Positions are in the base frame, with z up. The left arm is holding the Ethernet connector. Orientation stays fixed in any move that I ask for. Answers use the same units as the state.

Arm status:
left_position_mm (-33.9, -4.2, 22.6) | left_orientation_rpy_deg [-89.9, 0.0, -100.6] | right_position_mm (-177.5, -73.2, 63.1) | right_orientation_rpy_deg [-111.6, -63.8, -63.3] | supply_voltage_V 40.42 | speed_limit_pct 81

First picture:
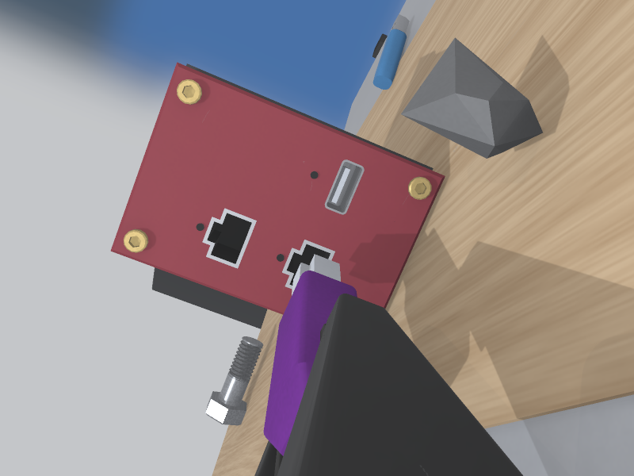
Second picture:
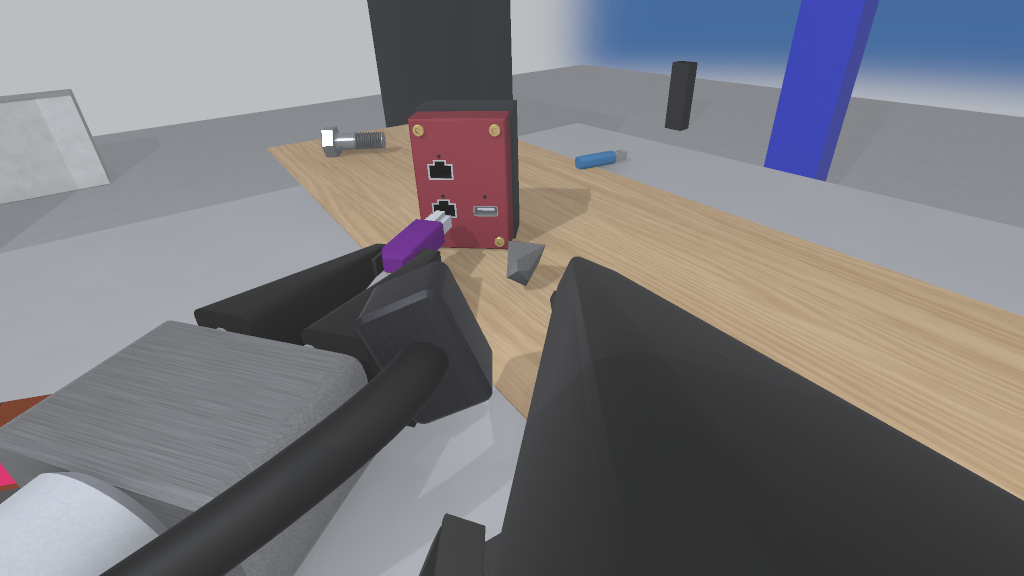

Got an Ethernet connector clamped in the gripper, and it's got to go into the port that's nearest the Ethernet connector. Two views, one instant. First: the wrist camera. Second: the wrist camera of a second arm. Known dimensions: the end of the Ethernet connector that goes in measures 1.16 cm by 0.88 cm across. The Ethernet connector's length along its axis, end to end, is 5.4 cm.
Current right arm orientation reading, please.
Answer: [-111.6, -63.8, -63.3]

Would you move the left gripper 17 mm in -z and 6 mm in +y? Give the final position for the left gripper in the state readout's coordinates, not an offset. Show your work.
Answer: Now at (-33.9, -4.2, 22.6)
Move by (0.0, 6.0, -17.0)
x: -33.9 + 0.0 = -33.9
y: -4.2 + 6.0 = 1.8
z: 22.6 - 17.0 = 5.6
Answer: (-33.9, 1.8, 5.6)
